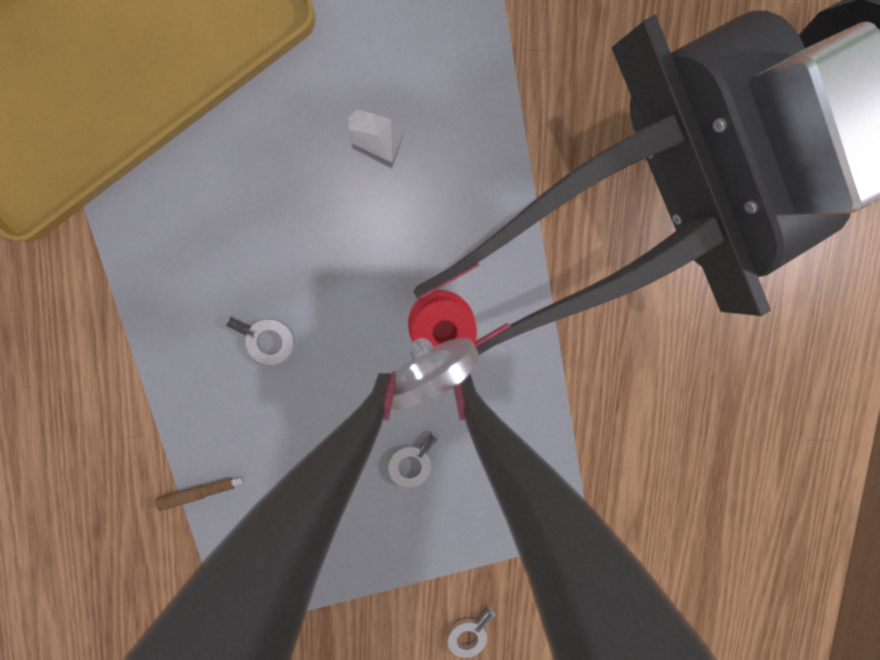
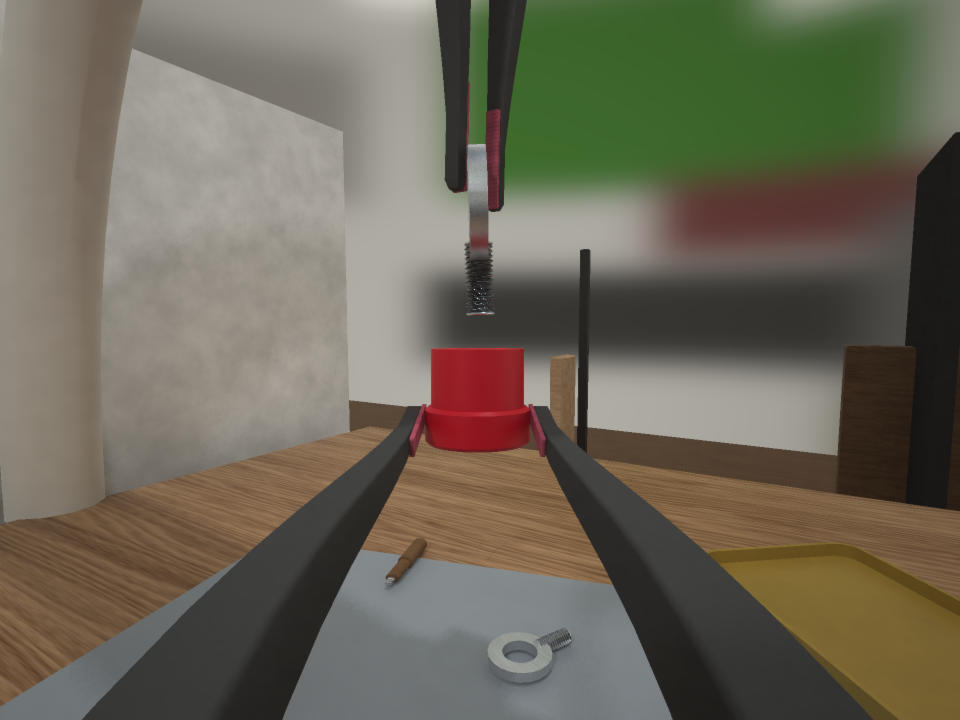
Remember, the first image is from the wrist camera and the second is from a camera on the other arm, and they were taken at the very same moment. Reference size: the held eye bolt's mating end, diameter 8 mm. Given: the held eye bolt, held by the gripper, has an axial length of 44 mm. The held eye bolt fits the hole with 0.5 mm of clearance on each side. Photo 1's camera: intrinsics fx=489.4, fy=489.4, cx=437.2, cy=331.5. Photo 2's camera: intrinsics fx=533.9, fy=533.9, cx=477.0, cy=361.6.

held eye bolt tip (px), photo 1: (421, 349)
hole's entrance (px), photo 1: (444, 333)
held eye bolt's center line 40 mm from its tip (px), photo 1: (433, 383)
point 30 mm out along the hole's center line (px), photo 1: (452, 352)
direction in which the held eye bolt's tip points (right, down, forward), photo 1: [-0.11, -0.20, 0.97]
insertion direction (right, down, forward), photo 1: [-0.06, -0.19, 0.98]
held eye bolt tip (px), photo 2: (480, 314)
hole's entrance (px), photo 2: (477, 348)
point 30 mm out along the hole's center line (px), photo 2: (477, 229)
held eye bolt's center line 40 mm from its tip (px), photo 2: (476, 163)
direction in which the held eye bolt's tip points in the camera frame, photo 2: [0.03, 1.00, 0.08]
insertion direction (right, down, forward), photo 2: [0.00, 1.00, 0.04]
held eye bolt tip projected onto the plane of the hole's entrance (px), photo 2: (480, 348)
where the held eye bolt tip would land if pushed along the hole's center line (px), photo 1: (420, 343)
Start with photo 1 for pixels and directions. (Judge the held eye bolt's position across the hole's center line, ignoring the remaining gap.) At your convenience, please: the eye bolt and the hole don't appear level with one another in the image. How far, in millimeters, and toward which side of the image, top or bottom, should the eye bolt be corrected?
Toward the top, 4 mm
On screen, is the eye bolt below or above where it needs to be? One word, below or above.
below
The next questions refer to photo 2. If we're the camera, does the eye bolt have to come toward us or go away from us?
toward us
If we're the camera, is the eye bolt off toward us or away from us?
away from us
